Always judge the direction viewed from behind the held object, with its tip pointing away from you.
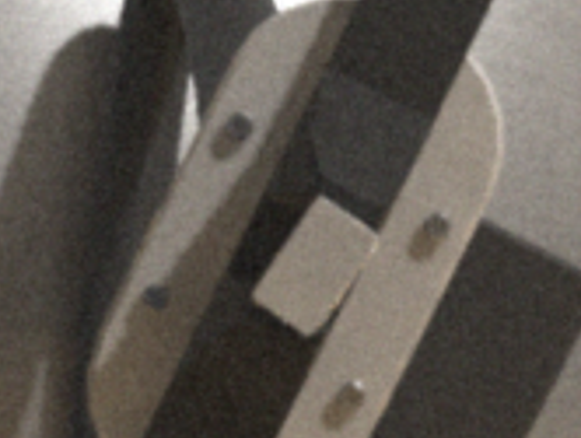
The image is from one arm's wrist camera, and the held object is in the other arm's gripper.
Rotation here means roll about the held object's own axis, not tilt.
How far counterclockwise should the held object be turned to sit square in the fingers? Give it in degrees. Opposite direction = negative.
-7.9
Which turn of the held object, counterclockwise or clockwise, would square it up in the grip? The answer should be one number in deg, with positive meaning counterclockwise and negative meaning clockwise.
-7.9
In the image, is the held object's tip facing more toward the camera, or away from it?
Toward
